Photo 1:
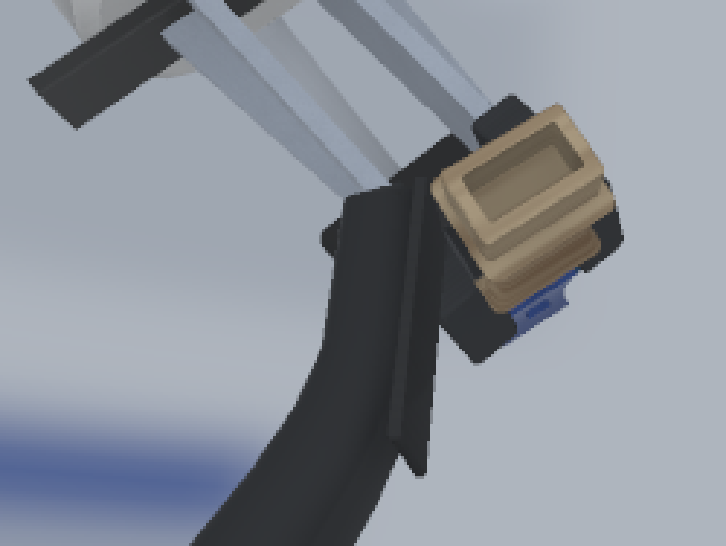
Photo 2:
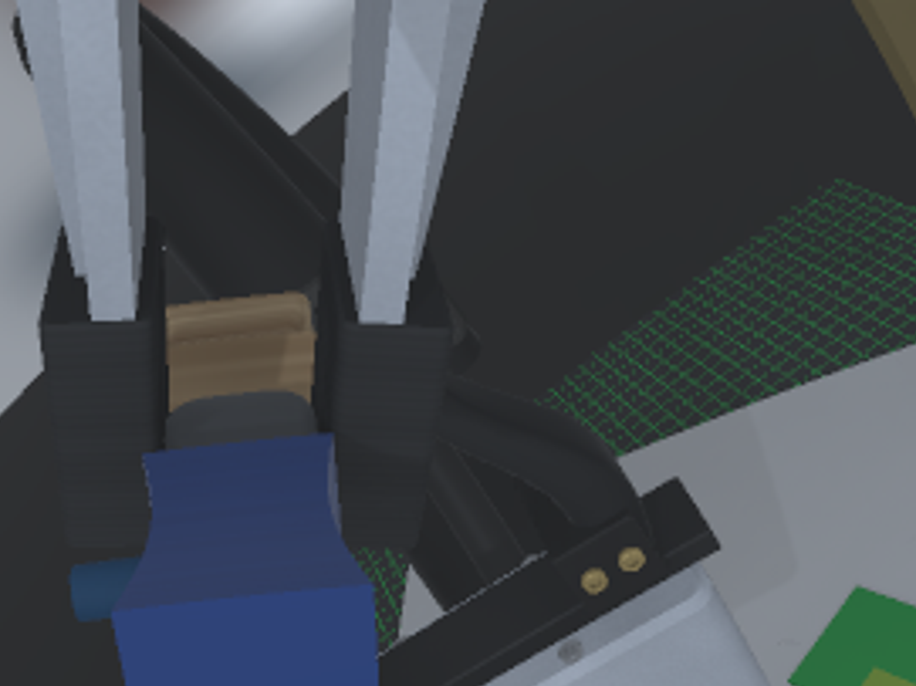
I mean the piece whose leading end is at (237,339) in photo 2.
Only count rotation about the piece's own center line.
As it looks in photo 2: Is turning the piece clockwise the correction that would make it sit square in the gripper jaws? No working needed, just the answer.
yes
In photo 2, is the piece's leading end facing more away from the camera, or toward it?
away
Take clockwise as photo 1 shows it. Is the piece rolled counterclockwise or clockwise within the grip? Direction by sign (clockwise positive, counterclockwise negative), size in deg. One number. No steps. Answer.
+7
